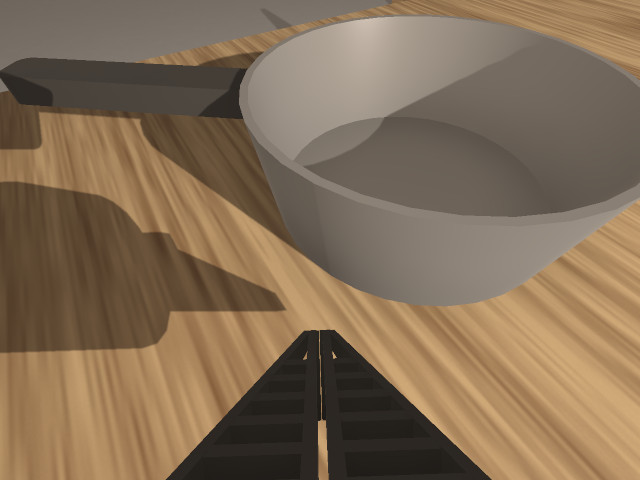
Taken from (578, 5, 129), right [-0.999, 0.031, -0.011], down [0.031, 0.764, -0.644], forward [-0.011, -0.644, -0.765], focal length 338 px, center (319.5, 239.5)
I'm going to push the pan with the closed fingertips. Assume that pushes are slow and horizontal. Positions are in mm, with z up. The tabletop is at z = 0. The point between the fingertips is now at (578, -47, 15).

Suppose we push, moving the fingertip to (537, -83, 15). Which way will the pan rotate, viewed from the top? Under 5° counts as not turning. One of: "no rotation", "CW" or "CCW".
CCW

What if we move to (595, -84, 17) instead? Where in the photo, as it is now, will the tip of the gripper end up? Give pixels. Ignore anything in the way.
(275, 250)

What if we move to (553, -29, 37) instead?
(408, 358)

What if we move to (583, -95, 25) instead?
(302, 219)
